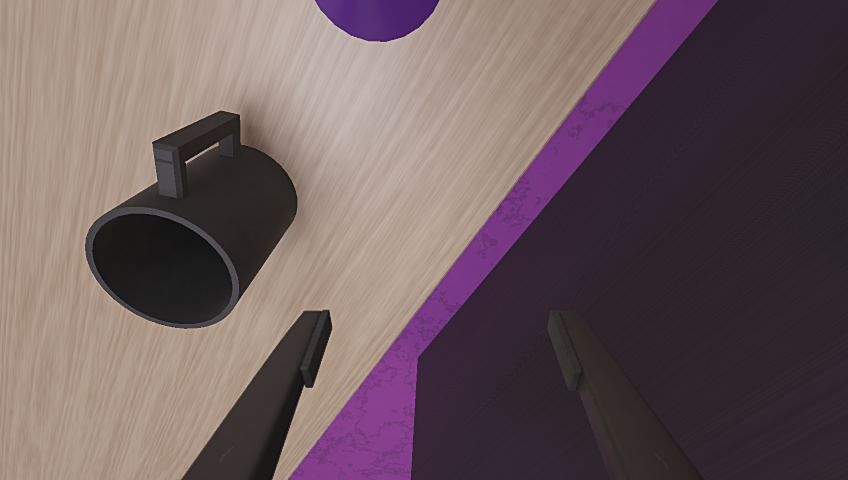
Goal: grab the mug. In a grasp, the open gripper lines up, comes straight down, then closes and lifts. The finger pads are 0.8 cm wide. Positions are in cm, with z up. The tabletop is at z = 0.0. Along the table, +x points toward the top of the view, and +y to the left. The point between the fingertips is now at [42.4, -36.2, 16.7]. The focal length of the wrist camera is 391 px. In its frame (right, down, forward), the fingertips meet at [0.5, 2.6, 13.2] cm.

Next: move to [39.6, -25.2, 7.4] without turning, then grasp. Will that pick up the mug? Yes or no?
Yes
